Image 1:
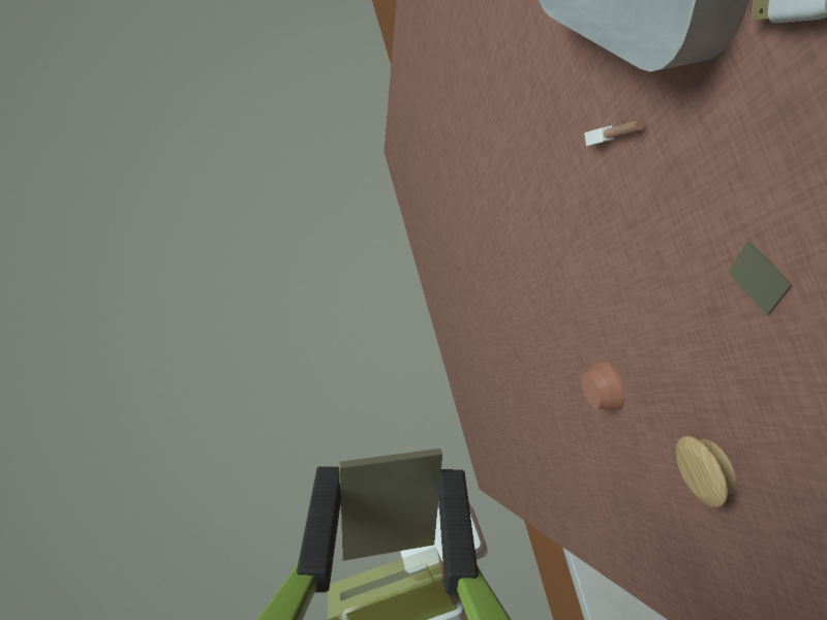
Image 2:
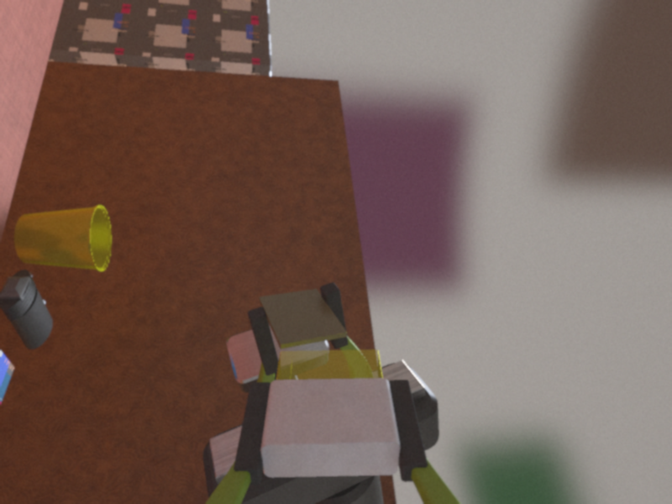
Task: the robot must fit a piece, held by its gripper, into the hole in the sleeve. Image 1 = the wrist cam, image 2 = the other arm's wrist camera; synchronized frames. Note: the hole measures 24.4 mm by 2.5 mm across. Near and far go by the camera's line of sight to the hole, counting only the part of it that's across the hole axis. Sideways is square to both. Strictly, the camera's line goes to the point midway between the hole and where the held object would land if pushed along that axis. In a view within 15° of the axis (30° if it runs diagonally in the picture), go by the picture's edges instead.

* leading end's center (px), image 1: (388, 549)
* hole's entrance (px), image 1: (383, 581)
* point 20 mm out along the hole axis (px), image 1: (355, 533)
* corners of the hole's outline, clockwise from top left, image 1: (340, 592), (425, 562), (427, 570), (340, 601)
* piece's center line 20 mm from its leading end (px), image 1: (390, 494)
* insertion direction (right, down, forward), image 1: [0.32, 0.83, 0.45]
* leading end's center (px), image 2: (314, 340)
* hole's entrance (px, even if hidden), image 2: (329, 361)
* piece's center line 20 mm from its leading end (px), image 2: (297, 310)
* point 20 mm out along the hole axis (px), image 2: (328, 323)
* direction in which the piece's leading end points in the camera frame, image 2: [0.37, 0.40, -0.84]
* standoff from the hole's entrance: 9.2 mm
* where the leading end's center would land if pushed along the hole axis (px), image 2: (314, 359)
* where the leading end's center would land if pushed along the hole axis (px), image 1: (400, 571)
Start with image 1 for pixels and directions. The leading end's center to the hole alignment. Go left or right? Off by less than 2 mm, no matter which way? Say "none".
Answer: left
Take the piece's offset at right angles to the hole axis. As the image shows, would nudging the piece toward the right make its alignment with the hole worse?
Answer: Yes
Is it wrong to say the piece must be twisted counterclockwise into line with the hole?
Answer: Yes
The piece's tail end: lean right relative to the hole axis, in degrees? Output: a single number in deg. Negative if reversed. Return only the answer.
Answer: 18.6
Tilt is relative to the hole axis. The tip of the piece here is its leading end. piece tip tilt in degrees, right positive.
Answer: -18.6
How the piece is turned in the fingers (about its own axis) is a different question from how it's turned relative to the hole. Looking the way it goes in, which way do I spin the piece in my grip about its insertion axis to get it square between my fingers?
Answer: Clockwise
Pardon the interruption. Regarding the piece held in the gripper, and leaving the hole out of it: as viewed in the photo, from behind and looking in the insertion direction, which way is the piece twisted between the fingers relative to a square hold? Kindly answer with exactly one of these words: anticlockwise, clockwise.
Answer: anticlockwise
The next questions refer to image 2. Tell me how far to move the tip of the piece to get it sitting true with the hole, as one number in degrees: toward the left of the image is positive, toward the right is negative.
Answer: 20.5°
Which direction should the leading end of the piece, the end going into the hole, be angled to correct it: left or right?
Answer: left
